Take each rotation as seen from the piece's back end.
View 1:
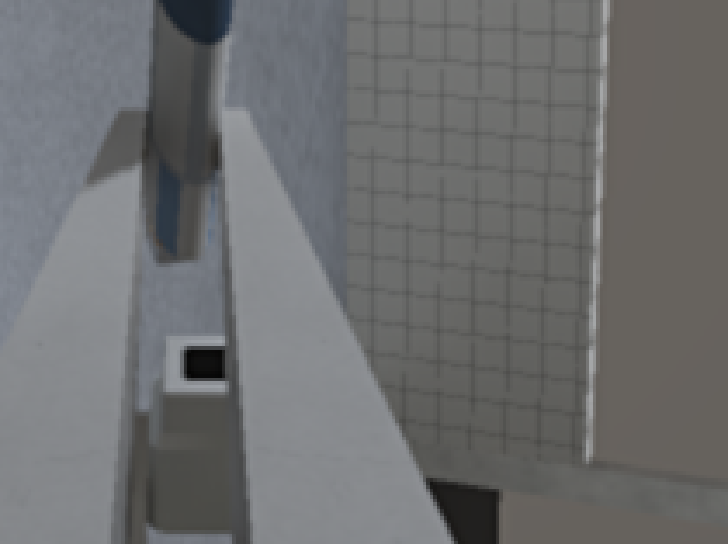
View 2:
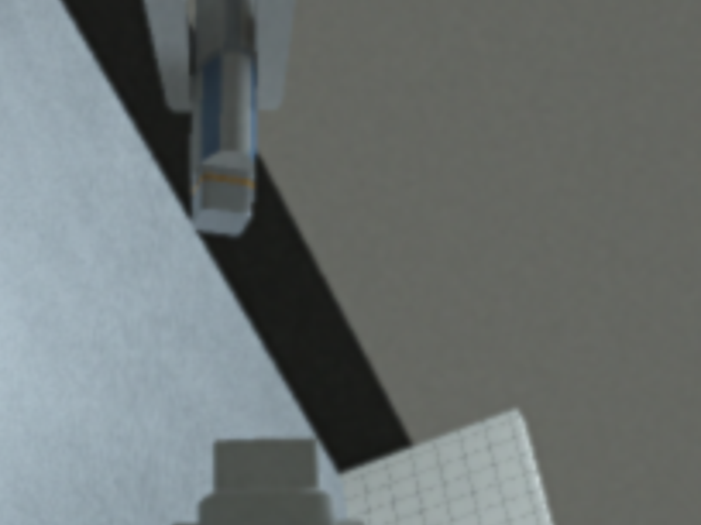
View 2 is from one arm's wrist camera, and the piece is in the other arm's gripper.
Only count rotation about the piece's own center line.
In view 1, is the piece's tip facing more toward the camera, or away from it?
Away
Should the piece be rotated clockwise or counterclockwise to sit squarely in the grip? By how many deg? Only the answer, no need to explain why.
Clockwise, 15 degrees
